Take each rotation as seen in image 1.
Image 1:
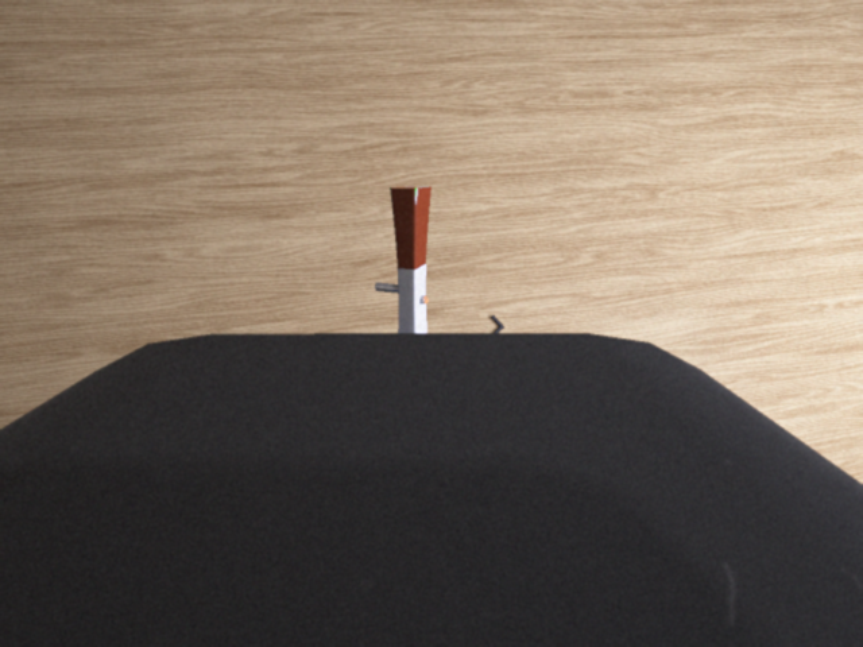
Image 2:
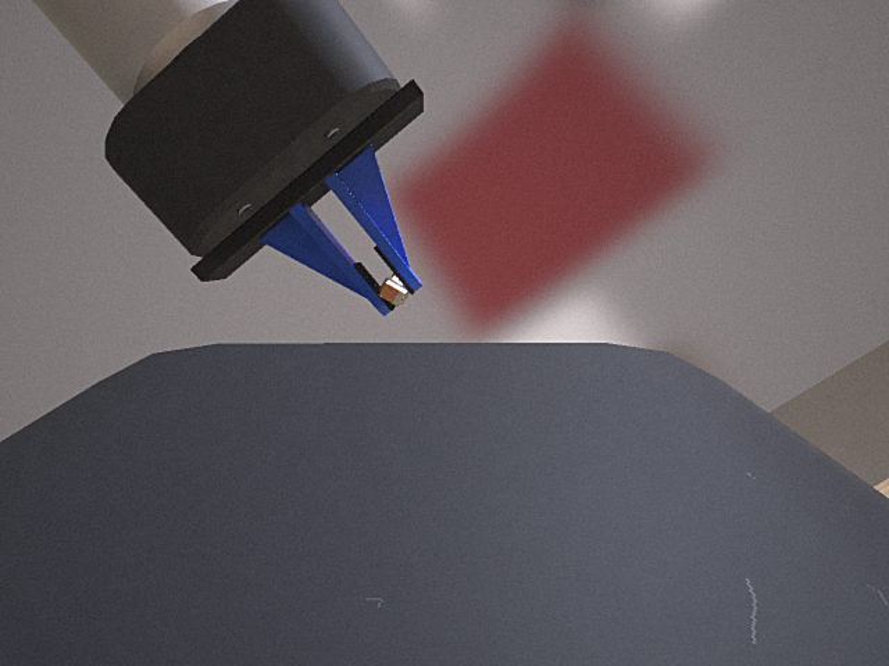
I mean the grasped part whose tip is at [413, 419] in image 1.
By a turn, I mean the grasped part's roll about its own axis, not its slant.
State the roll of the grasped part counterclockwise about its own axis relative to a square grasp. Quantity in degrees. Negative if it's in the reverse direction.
-20

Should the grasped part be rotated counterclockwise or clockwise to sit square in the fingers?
counterclockwise
